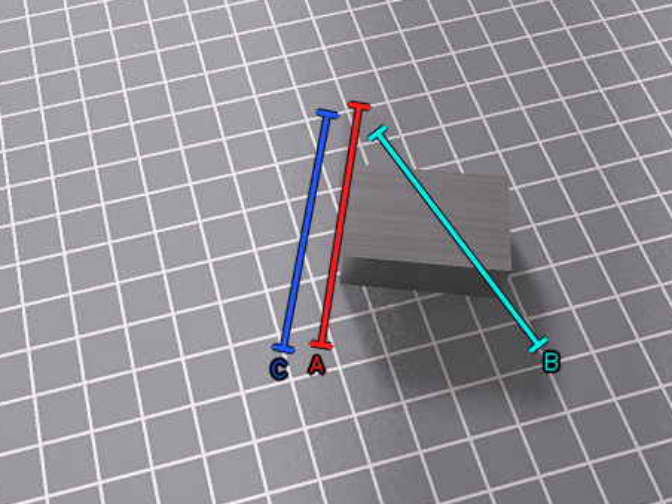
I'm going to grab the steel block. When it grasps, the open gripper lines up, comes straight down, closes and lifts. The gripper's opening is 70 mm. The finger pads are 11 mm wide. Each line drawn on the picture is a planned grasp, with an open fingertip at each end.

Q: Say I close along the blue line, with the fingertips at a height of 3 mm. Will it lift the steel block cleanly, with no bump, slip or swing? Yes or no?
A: No
